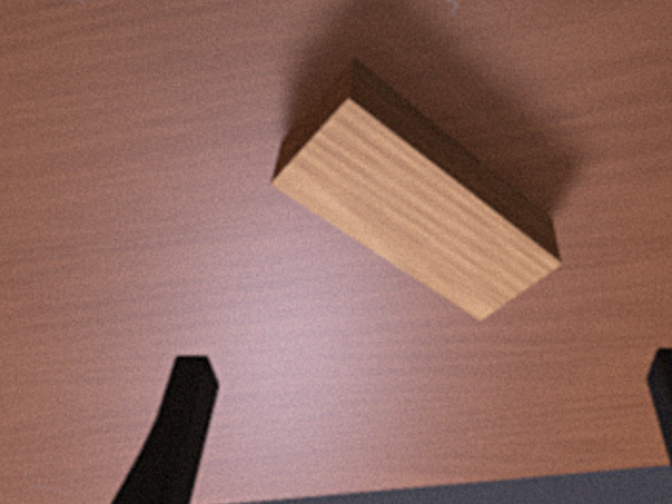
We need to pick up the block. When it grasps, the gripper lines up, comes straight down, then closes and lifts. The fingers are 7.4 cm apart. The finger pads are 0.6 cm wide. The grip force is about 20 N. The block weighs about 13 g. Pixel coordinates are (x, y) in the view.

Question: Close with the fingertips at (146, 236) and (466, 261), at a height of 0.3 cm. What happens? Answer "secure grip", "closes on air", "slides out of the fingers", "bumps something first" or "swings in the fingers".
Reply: bumps something first
